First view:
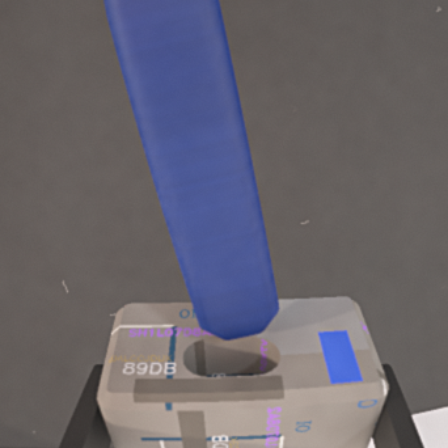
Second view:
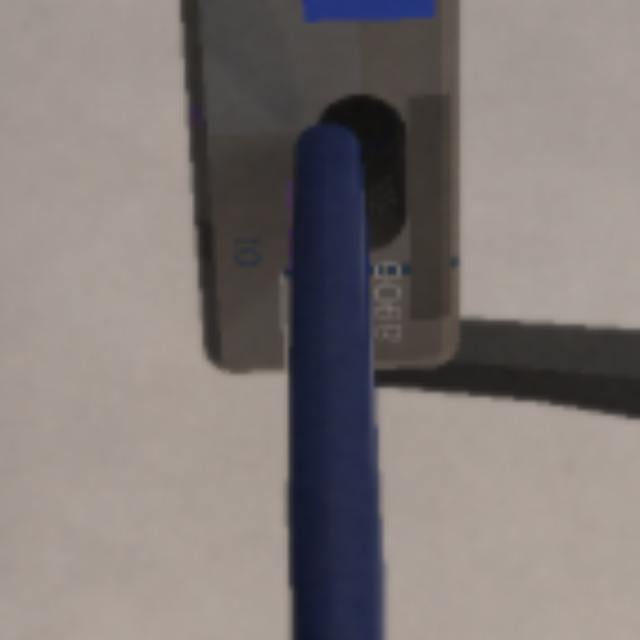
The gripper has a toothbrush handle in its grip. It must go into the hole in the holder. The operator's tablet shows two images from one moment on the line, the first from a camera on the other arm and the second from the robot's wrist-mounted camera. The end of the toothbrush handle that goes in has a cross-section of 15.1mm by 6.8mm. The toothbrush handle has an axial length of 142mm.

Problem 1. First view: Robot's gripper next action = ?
Tilt the toothbrush handle's rear end 11° right, pivoting on its leading end. Turn it 4° clockwise, as seen from its rear end. Move the toothbrush handle 2 mm left and 3 mm to the near side. Then slide it straight in.
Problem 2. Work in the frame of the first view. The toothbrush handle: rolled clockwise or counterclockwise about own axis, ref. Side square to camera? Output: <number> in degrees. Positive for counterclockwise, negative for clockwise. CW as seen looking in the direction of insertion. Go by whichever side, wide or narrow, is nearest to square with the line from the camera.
-3
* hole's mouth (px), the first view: x=231, y=356
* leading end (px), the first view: x=242, y=330
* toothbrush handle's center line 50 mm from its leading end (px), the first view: x=174, y=56
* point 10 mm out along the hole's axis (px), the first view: x=230, y=316
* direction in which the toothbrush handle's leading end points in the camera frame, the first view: [0.19, 0.83, 0.52]
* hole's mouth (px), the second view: x=361, y=174
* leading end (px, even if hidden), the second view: x=330, y=167
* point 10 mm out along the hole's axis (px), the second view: x=363, y=208
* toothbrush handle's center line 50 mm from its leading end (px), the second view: x=335, y=482
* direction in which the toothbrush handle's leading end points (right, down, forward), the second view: [-0.02, -0.65, 0.76]
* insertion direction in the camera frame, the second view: [-0.02, -0.50, 0.87]
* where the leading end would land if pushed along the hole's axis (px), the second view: x=329, y=156
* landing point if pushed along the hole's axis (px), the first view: x=242, y=343
